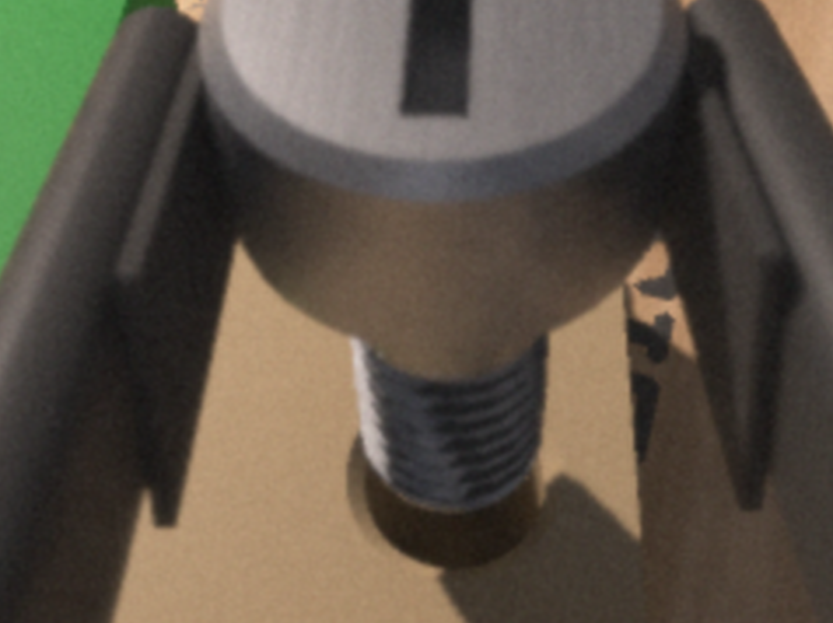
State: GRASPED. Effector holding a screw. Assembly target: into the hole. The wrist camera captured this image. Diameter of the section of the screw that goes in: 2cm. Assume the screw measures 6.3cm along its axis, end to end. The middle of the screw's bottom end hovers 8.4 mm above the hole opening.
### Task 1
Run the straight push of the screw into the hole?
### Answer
Yes. It's lined up and straight, so push it straight in.
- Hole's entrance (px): (453, 472)
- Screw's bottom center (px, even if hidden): (453, 431)
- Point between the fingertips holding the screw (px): (443, 98)
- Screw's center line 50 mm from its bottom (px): (444, 111)
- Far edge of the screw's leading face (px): (451, 359)
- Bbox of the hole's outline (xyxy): [363, 393, 544, 560]
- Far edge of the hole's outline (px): (451, 392)
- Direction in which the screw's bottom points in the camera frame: [0.03, 0.75, 0.66]
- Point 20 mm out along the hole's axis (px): (450, 372)
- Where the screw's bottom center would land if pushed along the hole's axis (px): (454, 471)
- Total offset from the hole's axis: 0.2 mm
